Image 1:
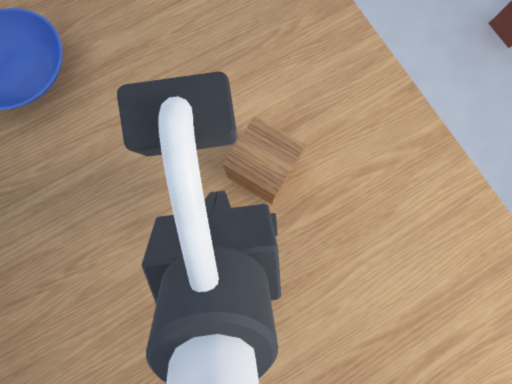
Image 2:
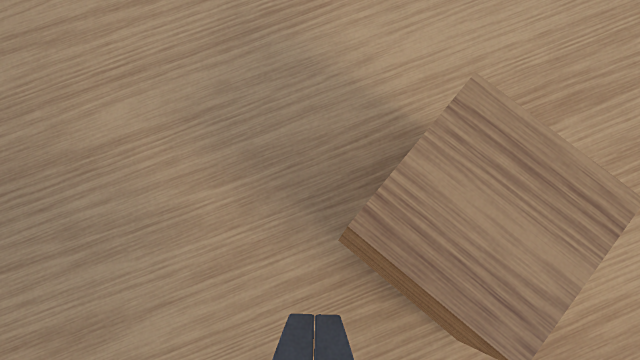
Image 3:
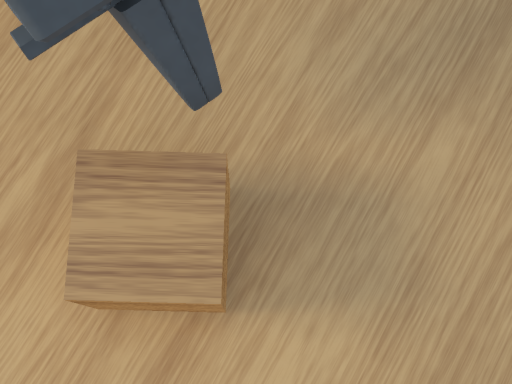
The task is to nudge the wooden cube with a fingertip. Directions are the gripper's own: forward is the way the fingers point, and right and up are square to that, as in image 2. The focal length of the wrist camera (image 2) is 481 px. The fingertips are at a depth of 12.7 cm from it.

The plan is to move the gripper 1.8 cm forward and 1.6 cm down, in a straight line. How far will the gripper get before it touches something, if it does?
All the way

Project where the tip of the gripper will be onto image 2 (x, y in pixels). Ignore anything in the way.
(314, 312)

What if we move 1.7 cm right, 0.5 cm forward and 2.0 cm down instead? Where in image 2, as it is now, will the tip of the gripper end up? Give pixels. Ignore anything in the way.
(371, 358)
